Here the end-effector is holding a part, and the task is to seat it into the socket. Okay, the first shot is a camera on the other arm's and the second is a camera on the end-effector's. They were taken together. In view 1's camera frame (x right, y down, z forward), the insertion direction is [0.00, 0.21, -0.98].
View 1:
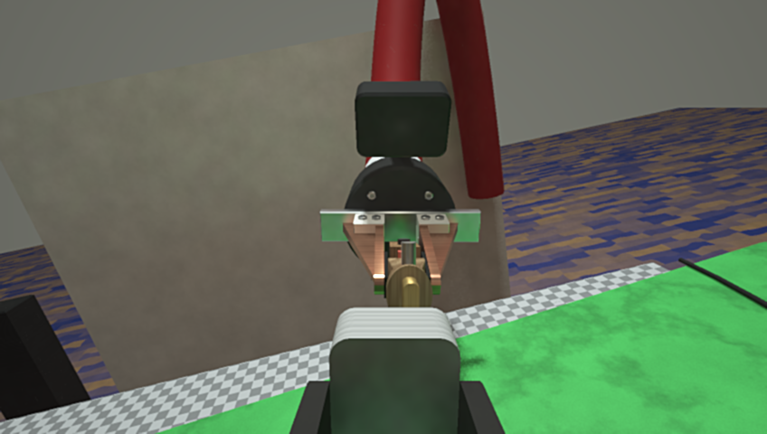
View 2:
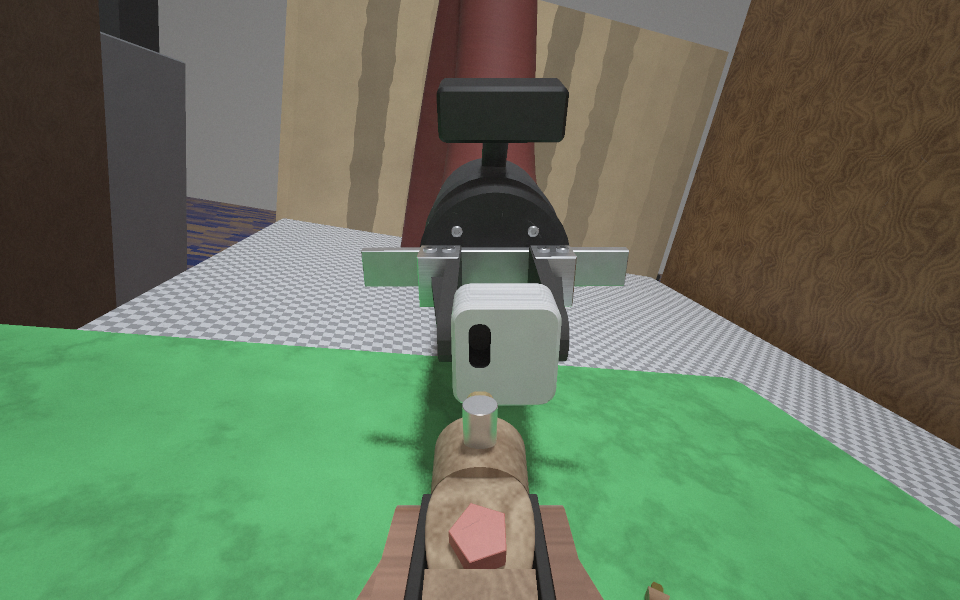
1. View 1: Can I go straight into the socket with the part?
No. Tilt the part's rear end 11° closer to the camera, pivoting on its leading end. Then guide it straight in.
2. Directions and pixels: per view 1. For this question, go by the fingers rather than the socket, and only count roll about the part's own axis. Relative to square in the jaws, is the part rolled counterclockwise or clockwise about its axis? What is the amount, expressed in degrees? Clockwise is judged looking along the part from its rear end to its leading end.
0°
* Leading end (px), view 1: (411, 301)
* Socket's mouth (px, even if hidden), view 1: (419, 347)
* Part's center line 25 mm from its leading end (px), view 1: (407, 286)
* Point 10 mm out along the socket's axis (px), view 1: (415, 328)
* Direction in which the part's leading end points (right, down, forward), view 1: [0.00, 0.02, -1.00]
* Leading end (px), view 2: (480, 412)
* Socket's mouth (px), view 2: (479, 346)
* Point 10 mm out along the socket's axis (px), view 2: (479, 366)
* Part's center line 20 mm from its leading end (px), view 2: (480, 500)
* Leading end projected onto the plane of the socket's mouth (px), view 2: (479, 346)
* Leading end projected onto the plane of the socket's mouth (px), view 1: (419, 347)
